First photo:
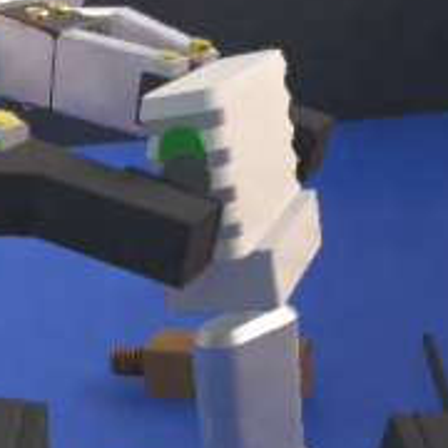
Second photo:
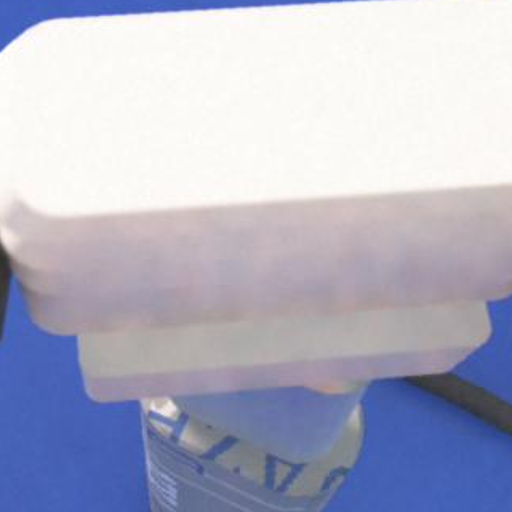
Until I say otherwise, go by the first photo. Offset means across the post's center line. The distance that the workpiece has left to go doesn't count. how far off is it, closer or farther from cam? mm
farther, 1 mm
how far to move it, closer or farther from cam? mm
closer, 1 mm
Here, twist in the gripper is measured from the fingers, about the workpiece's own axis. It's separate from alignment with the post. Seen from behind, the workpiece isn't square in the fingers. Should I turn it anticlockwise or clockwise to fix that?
clockwise
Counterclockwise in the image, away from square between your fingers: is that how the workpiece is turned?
Yes
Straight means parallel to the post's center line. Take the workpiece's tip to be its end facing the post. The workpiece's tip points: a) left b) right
b
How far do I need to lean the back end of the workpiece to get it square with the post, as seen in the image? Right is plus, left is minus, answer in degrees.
4°
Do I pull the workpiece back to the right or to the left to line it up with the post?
left
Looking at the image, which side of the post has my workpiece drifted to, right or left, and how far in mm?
Right, 1 mm
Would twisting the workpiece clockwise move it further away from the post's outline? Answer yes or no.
No
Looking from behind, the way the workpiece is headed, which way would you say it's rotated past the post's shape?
Counterclockwise.
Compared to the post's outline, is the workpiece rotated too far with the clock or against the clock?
against
